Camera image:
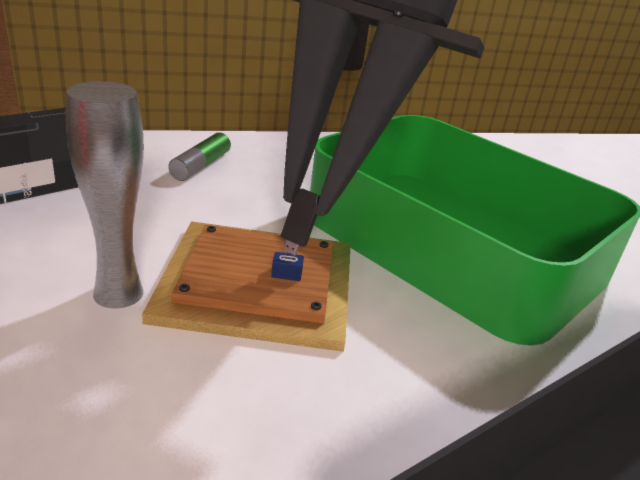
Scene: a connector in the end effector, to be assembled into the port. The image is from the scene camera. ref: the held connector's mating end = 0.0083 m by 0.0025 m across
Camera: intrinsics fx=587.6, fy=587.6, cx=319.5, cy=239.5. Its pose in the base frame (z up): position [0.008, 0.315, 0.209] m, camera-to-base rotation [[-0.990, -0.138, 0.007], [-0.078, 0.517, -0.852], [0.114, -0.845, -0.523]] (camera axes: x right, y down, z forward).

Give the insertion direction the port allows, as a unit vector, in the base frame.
[0.00, 0.00, -1.00]
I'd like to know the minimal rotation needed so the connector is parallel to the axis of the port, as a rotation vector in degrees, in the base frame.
[-18, 12, 0]
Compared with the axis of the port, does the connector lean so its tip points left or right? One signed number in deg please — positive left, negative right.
13
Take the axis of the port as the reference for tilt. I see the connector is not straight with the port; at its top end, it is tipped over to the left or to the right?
It is tipped to the right.
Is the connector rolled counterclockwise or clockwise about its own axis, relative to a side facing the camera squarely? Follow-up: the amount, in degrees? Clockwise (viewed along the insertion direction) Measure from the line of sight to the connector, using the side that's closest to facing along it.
Can't tell exactly from this view: probably between 37° clockwise and 8° clockwise. I'd look again from closer, or from another side.
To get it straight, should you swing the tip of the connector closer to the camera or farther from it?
farther
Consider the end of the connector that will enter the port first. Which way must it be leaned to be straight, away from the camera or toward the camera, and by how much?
Away from the camera, 17°
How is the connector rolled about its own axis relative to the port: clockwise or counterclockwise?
clockwise
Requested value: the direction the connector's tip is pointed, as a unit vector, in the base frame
[0.20, 0.30, -0.93]
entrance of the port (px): (288, 258)
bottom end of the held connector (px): (289, 252)
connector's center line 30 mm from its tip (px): (306, 203)
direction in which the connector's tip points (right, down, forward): [-0.33, 0.92, 0.23]
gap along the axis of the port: 3.9 mm
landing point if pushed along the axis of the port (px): (288, 258)
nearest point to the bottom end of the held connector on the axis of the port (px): (289, 252)
